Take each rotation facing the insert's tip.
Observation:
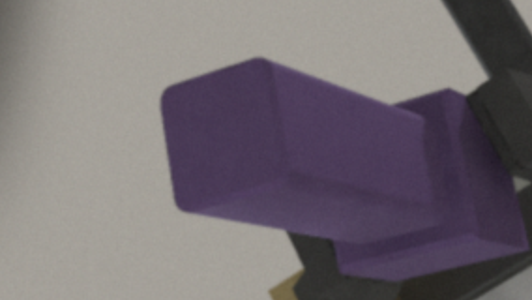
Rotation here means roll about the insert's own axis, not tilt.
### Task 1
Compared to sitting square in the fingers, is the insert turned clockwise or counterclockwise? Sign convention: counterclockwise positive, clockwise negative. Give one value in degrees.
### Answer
-18
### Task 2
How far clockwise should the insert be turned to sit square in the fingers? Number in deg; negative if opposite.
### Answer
-18
